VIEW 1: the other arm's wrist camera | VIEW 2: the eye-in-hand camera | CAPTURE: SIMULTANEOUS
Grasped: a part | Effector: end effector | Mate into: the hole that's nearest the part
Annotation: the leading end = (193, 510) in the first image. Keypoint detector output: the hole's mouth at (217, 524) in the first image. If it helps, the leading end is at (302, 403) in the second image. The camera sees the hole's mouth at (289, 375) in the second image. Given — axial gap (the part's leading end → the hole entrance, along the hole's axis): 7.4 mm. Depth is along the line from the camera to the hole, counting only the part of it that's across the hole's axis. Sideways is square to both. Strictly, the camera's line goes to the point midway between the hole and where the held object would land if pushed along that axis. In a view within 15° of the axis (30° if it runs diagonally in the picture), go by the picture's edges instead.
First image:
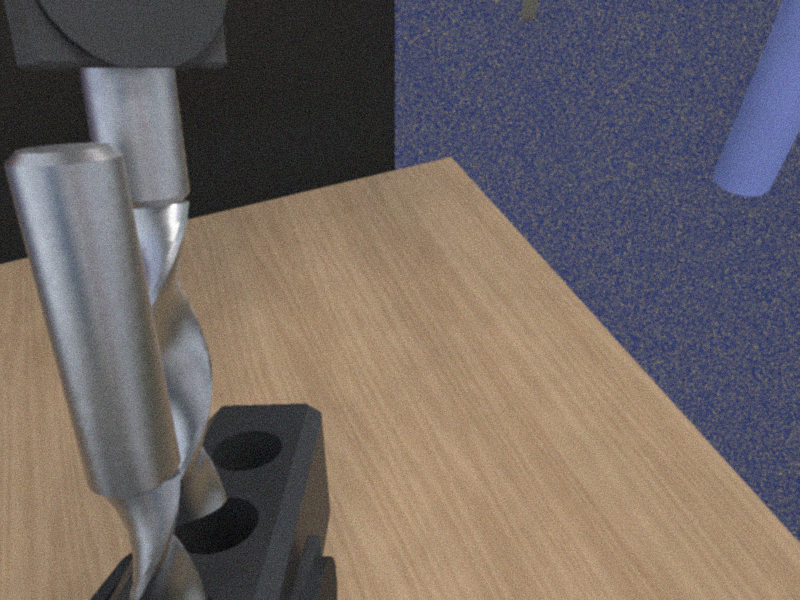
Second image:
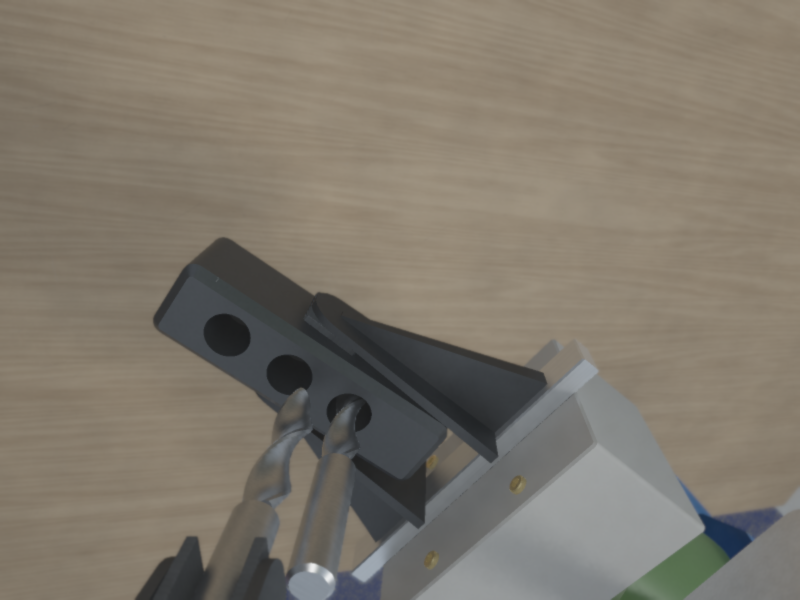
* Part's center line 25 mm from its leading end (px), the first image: (167, 335)
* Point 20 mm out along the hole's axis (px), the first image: (196, 404)
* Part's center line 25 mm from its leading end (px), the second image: (277, 464)
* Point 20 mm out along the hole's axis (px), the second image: (270, 418)
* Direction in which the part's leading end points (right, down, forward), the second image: [0.05, -0.35, 0.94]
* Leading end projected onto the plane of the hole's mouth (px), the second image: (307, 388)
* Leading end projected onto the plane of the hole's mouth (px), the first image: (202, 554)
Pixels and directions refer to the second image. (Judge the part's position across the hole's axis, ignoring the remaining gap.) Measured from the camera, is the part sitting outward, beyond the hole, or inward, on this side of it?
Outward
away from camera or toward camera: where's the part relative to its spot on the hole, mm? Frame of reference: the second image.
away from camera, 2 mm
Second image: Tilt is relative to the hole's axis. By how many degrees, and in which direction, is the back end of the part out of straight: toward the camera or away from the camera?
2°, toward the camera
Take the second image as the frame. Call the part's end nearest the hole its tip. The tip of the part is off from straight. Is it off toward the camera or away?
away
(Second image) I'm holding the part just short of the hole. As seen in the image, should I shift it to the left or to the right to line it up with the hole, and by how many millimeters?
To the left, 6 mm
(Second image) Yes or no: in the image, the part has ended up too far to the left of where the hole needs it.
No
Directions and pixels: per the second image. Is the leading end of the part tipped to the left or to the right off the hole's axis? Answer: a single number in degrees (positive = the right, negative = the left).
1
